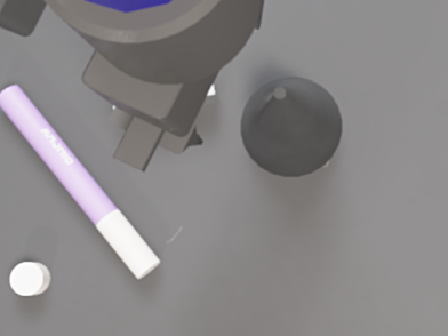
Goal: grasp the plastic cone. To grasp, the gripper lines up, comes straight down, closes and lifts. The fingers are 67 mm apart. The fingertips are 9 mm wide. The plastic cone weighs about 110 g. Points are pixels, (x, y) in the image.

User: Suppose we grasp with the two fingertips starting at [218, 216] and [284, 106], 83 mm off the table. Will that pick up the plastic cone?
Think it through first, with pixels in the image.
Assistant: Way in: a finger hits the plastic cone at [277, 92].
Answer: No
